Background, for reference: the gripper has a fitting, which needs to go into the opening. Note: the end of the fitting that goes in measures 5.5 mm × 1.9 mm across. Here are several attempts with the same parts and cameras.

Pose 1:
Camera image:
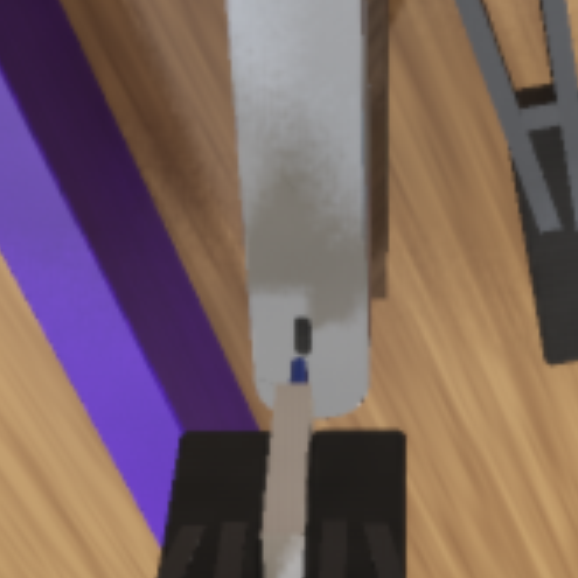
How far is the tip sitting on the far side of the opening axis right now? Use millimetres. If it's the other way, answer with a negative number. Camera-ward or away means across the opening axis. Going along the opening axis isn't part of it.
0.0
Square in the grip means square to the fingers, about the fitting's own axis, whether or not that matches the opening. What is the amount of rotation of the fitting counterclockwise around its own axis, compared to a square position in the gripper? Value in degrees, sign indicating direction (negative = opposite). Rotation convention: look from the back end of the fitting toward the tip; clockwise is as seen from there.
0
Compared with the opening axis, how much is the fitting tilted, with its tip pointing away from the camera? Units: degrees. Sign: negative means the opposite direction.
0
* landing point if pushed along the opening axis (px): (302, 336)

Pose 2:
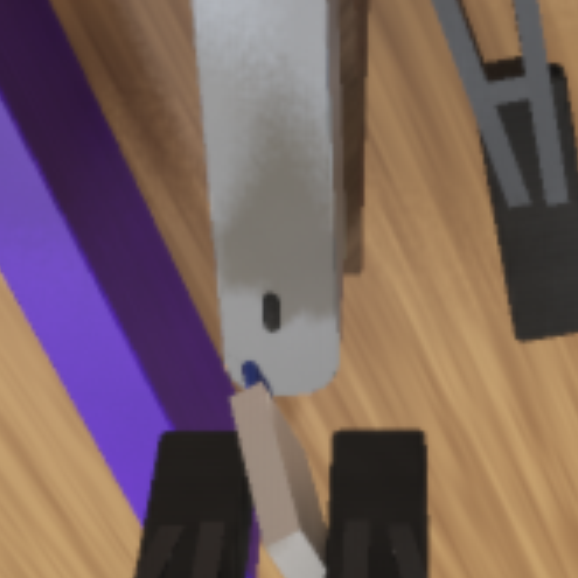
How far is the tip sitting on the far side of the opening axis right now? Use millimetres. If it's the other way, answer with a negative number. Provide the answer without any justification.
3.4
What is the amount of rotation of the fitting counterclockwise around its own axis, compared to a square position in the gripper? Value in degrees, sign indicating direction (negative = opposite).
23
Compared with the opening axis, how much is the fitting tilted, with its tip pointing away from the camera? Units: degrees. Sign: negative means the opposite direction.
2
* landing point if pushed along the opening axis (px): (260, 334)

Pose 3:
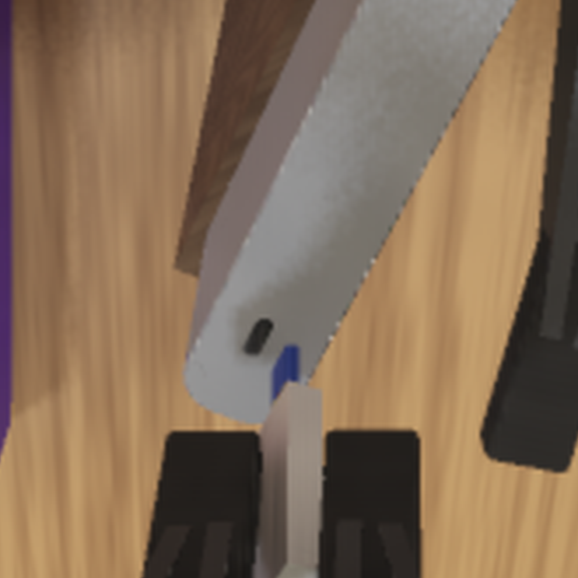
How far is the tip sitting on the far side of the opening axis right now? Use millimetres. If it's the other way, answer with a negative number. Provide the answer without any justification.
1.6
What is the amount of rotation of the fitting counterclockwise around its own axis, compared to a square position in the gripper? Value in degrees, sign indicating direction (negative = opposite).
-26
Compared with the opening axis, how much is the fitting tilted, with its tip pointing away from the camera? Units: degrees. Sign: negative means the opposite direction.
-9
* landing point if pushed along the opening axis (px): (286, 351)

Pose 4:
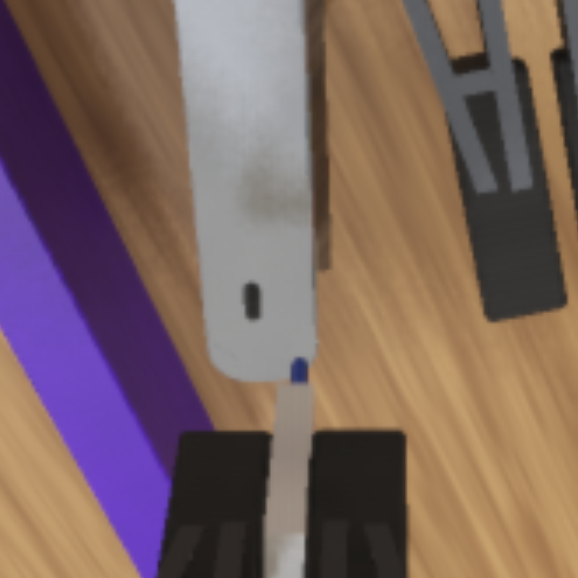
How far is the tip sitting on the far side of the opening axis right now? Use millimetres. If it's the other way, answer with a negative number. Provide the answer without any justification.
-1.4
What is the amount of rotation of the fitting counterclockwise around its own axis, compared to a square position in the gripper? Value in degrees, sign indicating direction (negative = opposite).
-2
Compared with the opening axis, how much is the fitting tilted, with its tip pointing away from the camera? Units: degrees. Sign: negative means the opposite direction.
0
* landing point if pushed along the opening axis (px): (299, 293)
